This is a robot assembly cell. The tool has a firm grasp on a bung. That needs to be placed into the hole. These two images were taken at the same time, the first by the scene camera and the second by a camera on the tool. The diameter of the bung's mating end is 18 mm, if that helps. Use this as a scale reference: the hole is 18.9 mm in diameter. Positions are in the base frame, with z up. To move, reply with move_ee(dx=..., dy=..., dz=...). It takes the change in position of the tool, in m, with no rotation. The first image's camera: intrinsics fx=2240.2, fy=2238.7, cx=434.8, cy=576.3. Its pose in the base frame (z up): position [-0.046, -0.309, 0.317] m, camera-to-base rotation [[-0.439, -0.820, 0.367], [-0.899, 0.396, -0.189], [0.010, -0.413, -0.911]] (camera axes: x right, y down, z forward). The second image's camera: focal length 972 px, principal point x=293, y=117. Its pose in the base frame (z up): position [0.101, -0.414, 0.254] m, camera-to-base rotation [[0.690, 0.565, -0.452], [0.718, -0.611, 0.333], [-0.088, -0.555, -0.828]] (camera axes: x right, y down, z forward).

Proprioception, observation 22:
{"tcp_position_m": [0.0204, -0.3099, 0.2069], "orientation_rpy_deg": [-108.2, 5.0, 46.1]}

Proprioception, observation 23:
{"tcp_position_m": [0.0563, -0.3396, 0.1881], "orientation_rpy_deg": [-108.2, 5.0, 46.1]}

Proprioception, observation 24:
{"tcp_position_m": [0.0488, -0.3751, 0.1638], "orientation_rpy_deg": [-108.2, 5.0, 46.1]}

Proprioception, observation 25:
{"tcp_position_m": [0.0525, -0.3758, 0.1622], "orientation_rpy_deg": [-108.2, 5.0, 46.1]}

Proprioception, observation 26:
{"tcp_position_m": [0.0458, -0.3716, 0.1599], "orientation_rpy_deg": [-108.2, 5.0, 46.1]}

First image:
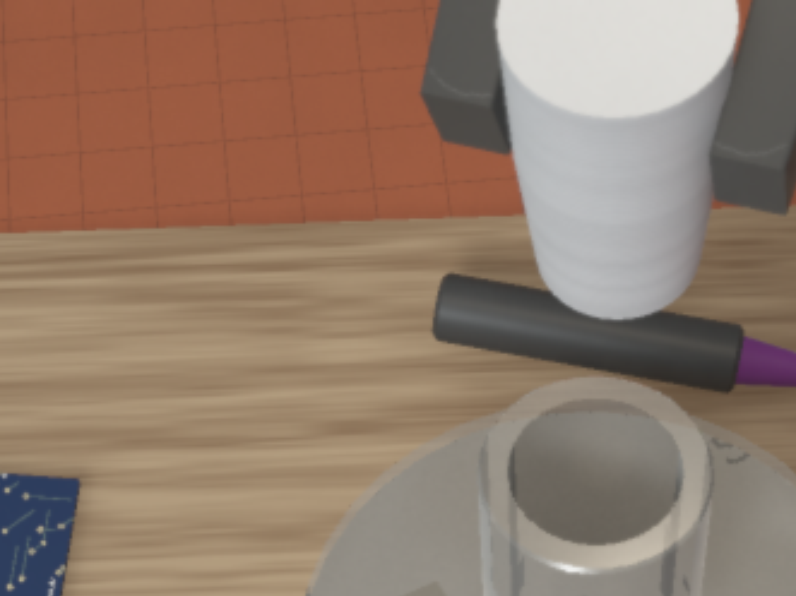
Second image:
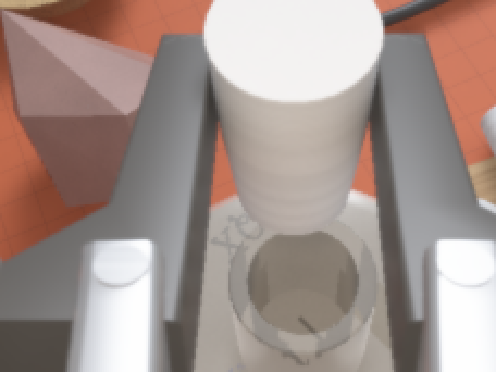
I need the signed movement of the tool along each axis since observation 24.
[-0.0030, 0.0035, -0.0039]
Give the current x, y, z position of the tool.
[0.0458, -0.3716, 0.1599]
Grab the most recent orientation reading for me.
[-108.2, 5.0, 46.1]
